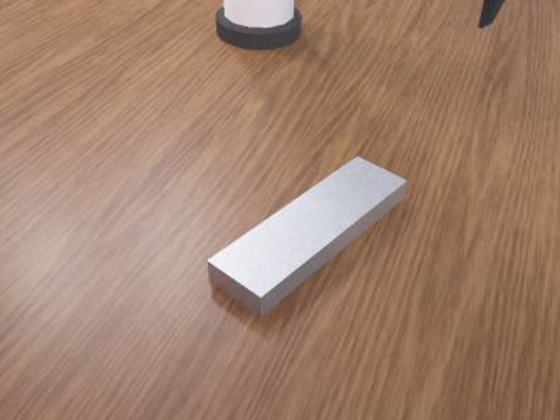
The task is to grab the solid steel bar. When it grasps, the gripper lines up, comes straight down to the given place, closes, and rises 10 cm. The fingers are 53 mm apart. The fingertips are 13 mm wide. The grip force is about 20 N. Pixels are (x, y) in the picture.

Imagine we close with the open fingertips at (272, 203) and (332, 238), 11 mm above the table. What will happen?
A finger hits the solid steel bar on the way in.
